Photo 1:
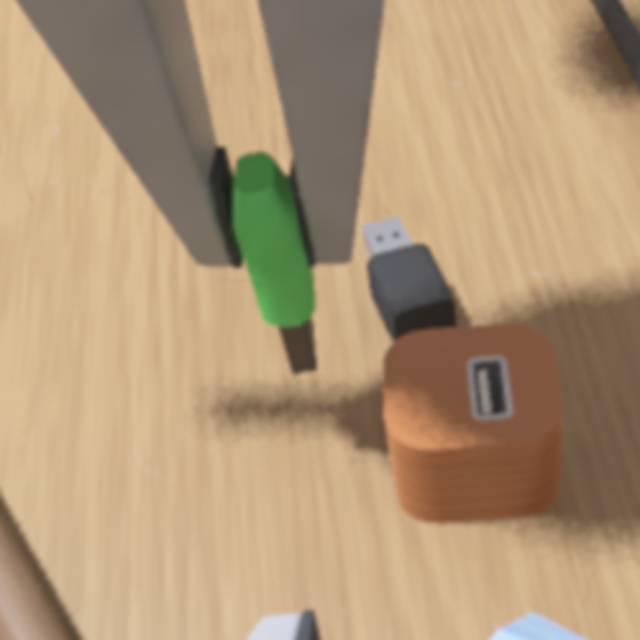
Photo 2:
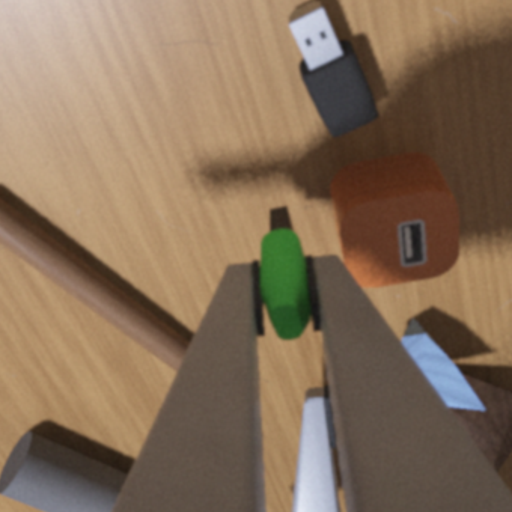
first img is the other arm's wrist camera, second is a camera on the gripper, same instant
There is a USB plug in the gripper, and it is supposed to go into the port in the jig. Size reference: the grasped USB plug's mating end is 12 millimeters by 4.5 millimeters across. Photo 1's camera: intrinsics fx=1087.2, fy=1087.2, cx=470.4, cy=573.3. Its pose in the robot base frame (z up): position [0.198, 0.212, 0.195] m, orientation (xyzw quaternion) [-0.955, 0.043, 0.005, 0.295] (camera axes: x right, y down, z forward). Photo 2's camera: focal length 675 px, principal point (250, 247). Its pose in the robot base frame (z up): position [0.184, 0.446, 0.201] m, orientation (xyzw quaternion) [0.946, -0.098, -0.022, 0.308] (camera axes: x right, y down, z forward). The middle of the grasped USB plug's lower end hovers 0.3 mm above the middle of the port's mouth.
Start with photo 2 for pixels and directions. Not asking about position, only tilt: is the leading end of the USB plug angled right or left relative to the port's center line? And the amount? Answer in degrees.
2.3° right

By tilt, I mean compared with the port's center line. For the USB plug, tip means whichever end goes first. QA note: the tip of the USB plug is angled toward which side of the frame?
Right

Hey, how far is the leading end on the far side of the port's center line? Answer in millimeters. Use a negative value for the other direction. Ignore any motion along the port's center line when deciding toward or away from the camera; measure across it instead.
-14.6

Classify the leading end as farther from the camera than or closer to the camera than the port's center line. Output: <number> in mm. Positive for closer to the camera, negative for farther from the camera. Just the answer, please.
14.6

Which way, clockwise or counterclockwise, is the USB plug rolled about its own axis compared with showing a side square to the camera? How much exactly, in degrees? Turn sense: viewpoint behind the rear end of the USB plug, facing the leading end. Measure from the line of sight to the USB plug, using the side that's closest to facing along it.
11.6° counterclockwise

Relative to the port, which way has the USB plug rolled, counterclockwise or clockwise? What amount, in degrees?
3.3° counterclockwise

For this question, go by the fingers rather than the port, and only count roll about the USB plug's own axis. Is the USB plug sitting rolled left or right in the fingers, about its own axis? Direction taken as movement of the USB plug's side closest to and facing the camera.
Left

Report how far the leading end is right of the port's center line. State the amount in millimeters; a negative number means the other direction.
-30.0

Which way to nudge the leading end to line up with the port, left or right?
Right
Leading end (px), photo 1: (303, 349)
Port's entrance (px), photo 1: (489, 387)
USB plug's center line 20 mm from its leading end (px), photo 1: (277, 255)
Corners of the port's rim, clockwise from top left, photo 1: (472, 362), (500, 360), (507, 413), (478, 416)
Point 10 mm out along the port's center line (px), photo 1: (488, 343)
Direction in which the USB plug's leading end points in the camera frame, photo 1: [0.08, 0.56, 0.82]
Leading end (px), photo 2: (283, 226)
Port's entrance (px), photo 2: (412, 243)
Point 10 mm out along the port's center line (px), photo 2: (421, 267)
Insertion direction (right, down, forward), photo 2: [-0.02, -0.59, 0.81]
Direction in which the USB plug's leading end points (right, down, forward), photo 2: [0.02, -0.59, 0.81]
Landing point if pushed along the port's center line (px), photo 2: (283, 225)
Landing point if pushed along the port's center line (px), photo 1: (303, 350)
